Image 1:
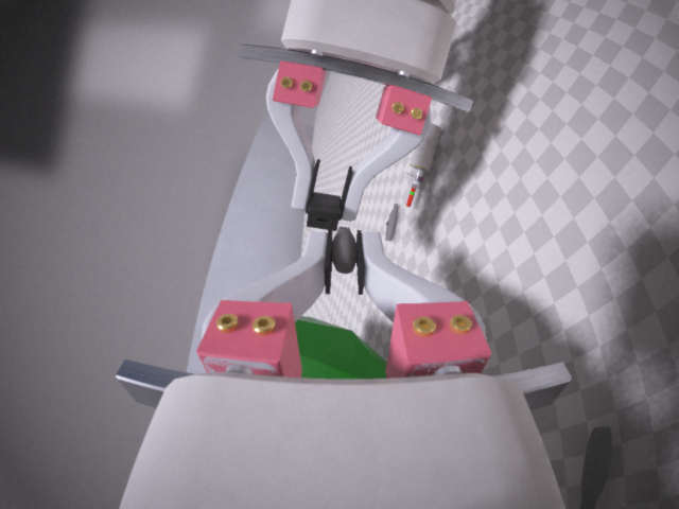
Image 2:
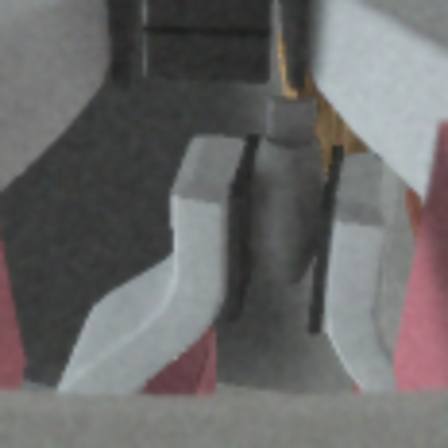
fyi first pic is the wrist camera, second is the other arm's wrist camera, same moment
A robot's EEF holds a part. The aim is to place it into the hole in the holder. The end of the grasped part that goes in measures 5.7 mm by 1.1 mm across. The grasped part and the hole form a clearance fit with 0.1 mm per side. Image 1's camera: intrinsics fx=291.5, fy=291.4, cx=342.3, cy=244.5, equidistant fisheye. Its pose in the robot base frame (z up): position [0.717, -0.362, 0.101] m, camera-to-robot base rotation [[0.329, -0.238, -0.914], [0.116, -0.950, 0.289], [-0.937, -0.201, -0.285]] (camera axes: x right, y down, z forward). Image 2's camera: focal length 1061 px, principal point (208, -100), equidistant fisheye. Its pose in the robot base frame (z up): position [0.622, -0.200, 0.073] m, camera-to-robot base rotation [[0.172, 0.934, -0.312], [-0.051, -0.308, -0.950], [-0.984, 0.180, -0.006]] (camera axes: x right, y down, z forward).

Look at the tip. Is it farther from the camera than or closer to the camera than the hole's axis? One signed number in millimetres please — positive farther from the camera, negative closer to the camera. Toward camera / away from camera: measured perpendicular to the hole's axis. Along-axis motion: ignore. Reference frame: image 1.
0.3

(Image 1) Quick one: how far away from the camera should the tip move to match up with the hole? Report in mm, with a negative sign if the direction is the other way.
-0.3
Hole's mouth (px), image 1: (322, 220)
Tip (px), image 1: (344, 228)
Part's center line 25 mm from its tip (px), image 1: (344, 260)
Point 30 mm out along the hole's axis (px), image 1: (316, 257)
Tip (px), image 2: (292, 99)
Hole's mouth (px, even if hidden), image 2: (209, 60)
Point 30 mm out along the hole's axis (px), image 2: (208, 243)
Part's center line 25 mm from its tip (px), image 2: (283, 248)
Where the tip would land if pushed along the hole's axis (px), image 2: (294, 66)
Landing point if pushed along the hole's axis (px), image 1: (344, 223)
